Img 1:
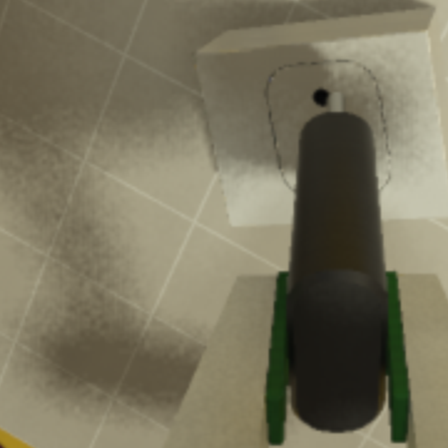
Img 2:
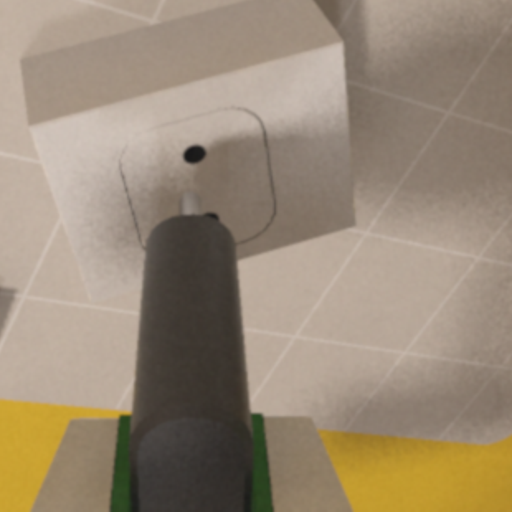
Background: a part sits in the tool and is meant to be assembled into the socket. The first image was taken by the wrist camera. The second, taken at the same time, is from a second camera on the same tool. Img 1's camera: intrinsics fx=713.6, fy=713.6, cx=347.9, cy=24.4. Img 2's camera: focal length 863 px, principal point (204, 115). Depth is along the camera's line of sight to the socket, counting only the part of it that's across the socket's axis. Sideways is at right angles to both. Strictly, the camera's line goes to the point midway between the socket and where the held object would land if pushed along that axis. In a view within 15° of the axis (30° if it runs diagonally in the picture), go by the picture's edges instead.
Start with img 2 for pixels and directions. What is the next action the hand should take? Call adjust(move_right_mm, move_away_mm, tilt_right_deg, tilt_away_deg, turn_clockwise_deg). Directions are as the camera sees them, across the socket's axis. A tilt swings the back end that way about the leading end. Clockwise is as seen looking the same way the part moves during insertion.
adjust(5.6, -3.2, 10, 13, -11)

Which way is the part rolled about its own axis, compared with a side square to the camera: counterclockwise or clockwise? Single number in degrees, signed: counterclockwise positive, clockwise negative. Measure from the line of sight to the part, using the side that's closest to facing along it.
0
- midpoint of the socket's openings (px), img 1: (327, 131)
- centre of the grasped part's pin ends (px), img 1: (336, 132)
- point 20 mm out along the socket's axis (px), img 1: (308, 164)
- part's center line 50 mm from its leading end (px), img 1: (337, 284)
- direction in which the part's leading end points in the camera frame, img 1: [-0.02, -0.42, 0.91]
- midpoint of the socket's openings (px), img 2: (201, 188)
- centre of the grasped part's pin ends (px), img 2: (190, 240)
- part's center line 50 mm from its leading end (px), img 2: (191, 423)
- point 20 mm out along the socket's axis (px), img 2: (225, 254)
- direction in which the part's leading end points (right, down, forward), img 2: [-0.02, -0.42, 0.91]
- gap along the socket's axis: 10.1 mm
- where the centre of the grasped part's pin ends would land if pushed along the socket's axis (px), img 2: (180, 208)
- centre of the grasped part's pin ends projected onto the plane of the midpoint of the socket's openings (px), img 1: (345, 117)

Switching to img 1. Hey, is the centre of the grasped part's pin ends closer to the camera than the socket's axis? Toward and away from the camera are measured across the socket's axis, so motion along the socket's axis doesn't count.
yes

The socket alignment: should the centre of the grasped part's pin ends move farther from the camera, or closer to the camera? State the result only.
farther

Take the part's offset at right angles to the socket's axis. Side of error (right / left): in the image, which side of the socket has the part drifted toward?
Right

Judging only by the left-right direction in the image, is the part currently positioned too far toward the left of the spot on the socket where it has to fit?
No
